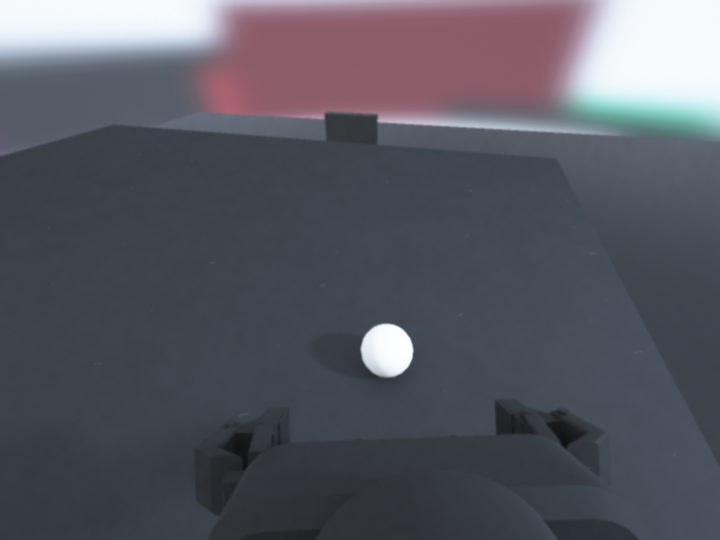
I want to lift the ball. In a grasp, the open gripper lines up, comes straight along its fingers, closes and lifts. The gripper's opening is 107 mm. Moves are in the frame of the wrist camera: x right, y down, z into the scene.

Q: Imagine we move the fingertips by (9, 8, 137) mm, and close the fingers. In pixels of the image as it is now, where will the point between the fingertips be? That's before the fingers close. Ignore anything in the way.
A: (386, 357)

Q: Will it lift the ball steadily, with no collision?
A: Yes.
